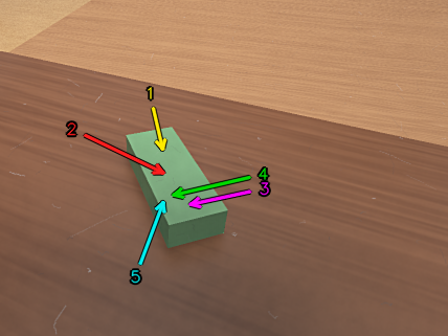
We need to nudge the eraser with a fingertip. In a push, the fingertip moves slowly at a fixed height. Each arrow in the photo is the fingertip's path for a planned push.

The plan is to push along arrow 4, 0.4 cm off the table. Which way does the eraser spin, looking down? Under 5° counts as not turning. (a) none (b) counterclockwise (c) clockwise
c
